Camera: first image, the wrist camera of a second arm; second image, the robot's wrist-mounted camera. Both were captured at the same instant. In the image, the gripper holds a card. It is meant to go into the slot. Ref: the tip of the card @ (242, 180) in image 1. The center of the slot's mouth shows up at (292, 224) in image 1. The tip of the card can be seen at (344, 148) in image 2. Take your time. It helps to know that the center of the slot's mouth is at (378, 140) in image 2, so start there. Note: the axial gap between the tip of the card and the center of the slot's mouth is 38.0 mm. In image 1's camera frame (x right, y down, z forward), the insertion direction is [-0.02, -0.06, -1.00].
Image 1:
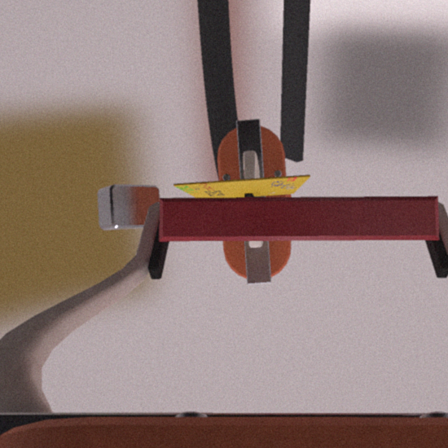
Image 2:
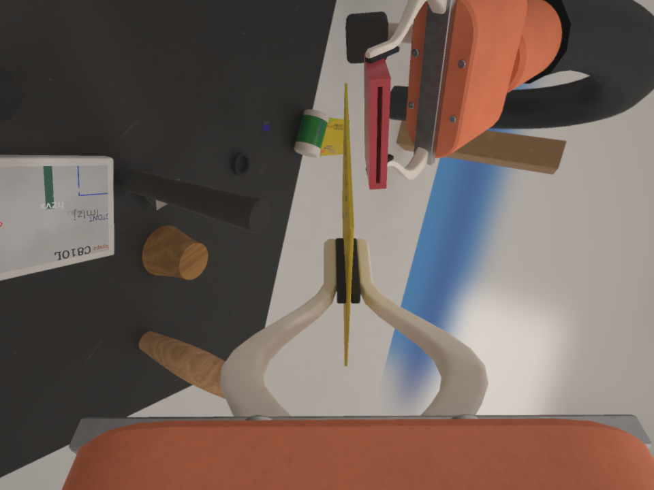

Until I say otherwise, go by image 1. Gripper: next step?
Swing the card's rear end 2° to the right, pivoting on its tip. Turn it 4° anticlockwise, as seen from its rear end. Move the card 18.3 mm to the right and 18.5 mm toward the bottom of the picture. Then guide it straight in.
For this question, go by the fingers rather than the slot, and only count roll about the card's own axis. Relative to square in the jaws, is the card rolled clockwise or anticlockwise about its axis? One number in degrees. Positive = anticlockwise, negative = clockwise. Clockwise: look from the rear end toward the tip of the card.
0
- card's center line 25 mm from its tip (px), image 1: (244, 186)
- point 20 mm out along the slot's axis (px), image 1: (290, 226)
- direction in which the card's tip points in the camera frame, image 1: [0.03, -0.04, -1.00]
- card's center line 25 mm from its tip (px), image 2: (345, 180)
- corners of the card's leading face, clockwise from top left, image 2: (344, 87), (347, 87), (344, 198), (342, 198)
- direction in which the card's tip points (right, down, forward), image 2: [0.02, -0.67, 0.74]
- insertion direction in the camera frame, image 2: [0.00, -0.70, 0.72]
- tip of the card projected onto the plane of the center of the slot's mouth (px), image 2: (341, 109)
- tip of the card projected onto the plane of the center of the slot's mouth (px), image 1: (233, 164)
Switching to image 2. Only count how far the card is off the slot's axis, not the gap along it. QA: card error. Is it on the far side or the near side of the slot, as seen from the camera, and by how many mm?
Near side, 20.2 mm
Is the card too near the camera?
Yes
